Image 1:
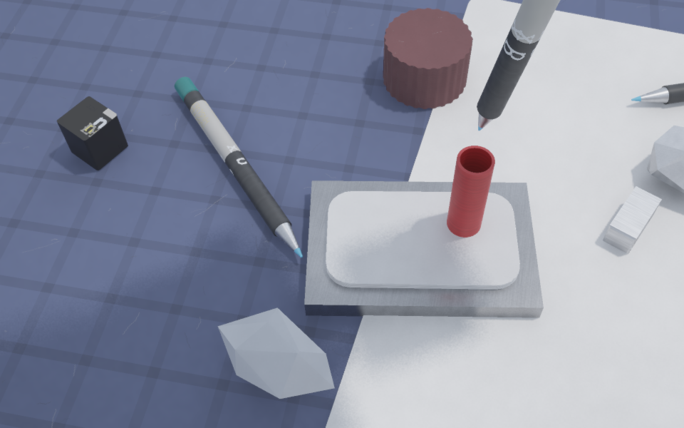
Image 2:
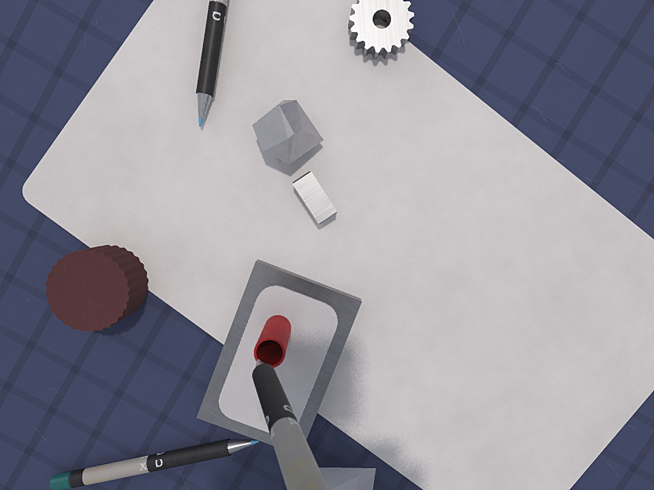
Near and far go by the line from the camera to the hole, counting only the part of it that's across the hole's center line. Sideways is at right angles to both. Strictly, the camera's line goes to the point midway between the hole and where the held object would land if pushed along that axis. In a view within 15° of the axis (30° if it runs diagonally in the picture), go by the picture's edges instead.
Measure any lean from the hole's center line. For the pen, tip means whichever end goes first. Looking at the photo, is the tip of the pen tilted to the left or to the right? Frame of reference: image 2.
To the left.
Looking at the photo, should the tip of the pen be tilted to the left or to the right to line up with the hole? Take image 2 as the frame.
To the right.
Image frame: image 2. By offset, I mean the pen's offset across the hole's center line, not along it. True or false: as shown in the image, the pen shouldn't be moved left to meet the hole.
True
